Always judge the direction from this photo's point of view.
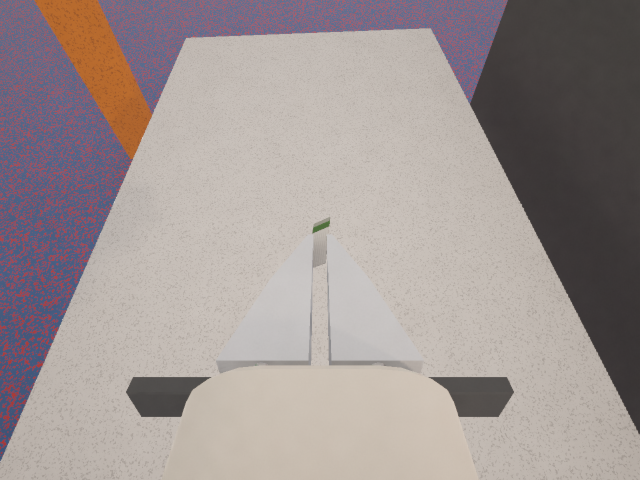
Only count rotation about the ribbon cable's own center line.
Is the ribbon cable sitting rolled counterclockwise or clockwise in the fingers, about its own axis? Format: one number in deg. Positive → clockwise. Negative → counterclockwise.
-30

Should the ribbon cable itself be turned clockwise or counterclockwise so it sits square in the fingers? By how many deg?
30° clockwise
